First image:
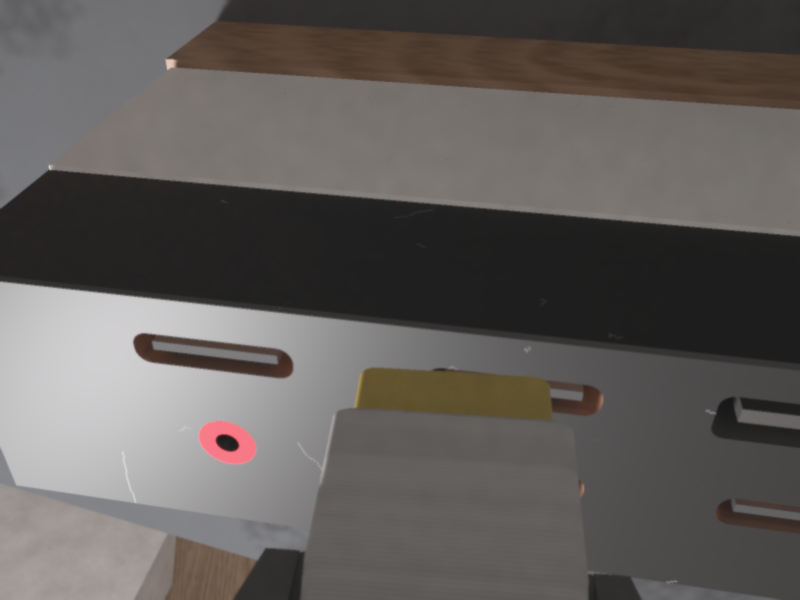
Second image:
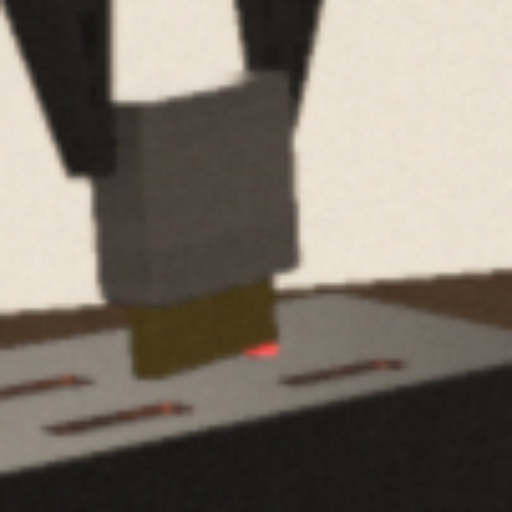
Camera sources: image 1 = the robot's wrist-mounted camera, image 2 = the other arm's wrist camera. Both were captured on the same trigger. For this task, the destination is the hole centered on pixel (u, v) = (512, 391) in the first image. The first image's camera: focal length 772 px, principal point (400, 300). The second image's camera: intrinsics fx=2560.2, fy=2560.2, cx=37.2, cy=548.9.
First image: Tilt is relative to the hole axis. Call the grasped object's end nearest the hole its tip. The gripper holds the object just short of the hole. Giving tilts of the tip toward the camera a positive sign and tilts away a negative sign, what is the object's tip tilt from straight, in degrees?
+5.1°

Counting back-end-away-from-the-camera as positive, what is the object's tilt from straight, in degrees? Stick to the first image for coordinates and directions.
5.1 degrees

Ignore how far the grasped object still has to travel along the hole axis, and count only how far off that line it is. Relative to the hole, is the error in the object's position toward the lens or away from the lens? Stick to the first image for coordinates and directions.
Toward the lens

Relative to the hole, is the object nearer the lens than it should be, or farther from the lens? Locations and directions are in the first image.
Nearer

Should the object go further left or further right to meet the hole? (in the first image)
right

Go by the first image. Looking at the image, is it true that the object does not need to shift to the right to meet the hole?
No

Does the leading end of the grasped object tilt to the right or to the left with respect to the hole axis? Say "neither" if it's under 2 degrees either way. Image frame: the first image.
Left

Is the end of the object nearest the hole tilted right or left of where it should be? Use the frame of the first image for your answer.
left
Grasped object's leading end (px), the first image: (454, 384)
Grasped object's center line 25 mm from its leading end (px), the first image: (445, 553)
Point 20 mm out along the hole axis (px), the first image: (503, 498)
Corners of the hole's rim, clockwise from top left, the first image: (425, 365), (605, 387), (599, 417), (424, 396)
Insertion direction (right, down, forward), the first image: [0.17, -0.57, 0.80]
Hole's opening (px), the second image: (120, 419)
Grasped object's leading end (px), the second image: (206, 359)
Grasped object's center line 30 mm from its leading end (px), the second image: (191, 126)
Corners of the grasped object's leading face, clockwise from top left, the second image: (124, 378), (254, 338), (285, 341), (155, 382)
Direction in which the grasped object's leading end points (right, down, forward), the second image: [0.08, 0.96, 0.28]
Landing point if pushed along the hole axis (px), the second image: (203, 421)
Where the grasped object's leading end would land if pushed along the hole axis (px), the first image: (460, 346)

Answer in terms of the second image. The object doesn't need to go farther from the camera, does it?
No, it doesn't.

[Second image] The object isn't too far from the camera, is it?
Yes, it is.

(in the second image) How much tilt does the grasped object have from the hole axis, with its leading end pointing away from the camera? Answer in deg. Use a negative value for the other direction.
-0.1
